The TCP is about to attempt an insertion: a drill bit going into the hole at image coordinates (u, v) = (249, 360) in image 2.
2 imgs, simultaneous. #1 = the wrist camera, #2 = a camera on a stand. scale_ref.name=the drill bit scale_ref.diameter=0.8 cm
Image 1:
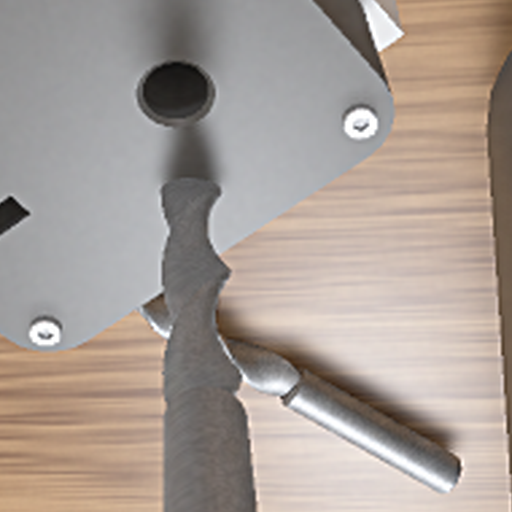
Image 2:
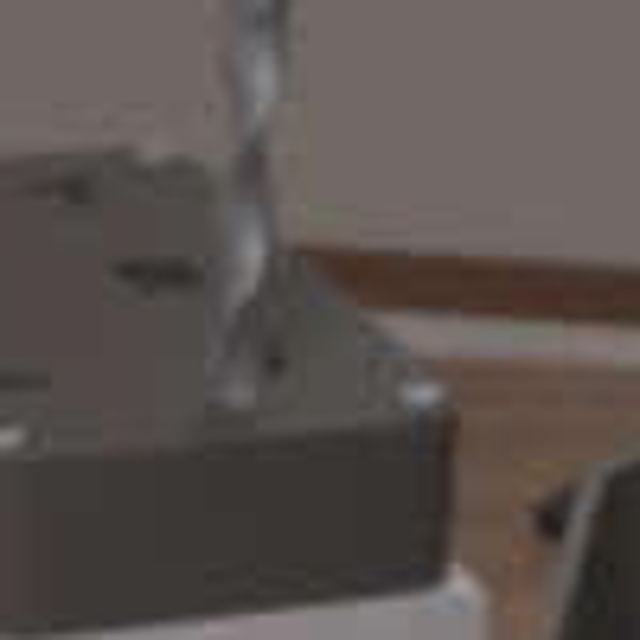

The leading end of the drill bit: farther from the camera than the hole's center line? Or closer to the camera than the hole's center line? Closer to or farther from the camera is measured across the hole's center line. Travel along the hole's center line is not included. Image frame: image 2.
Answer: closer

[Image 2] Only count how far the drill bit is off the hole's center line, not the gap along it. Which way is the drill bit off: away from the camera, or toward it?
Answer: toward

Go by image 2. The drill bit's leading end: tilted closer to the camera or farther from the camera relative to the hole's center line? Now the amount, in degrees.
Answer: closer, 9 degrees

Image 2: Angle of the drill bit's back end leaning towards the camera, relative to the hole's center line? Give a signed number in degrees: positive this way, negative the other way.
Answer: -9

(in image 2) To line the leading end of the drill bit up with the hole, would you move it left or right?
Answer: right

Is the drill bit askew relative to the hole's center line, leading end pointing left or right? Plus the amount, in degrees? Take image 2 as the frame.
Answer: left, 2 degrees

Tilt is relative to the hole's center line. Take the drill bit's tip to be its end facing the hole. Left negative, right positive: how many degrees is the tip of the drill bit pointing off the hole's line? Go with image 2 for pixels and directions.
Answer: -2°

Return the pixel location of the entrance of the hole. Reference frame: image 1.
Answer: (175, 94)

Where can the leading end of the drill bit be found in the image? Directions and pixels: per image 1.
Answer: (191, 190)

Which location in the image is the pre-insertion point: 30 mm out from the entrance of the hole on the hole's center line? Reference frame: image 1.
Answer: (182, 247)

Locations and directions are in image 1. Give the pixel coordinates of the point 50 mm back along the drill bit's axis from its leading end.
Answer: (206, 440)

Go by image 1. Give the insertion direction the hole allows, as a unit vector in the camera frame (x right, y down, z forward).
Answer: [-0.01, -0.49, 0.87]

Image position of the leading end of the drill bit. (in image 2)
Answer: (230, 400)

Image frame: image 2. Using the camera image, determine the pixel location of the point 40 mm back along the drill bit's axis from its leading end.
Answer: (253, 66)

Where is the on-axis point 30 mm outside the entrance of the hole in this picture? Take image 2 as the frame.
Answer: (256, 125)

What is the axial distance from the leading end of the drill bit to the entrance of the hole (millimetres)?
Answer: 0.4 mm

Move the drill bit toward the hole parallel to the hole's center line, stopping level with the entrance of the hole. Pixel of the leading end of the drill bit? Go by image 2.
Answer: (230, 403)

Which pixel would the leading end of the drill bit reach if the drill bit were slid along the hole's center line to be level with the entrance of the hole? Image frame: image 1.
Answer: (191, 188)

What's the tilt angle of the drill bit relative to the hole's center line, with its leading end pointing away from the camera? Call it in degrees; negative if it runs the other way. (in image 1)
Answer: +9

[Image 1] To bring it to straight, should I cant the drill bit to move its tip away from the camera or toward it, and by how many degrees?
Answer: Tip toward the camera, 9°
